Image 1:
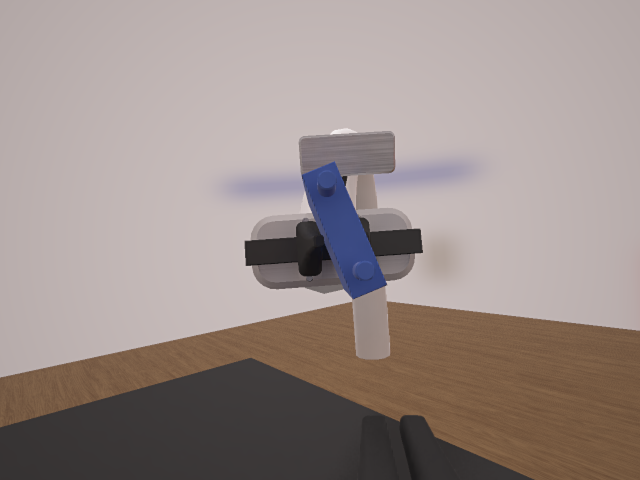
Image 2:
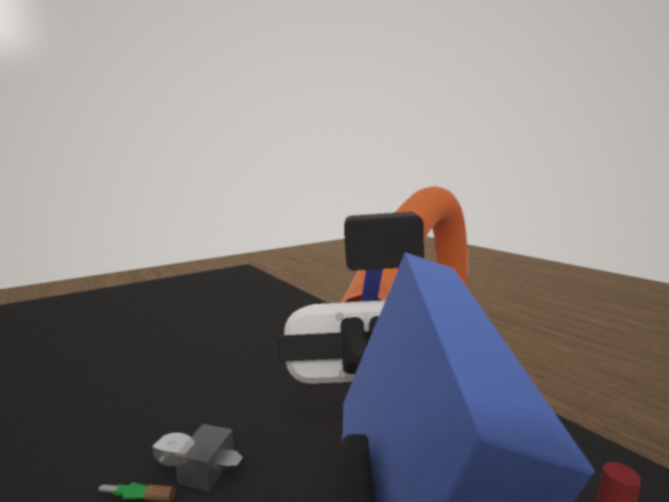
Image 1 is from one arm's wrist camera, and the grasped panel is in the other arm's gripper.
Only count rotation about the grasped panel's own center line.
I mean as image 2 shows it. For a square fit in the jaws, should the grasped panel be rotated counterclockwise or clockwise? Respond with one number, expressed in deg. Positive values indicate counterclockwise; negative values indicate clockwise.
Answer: 18
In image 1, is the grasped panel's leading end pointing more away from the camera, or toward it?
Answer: Toward
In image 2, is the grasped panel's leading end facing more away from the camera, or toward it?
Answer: Away
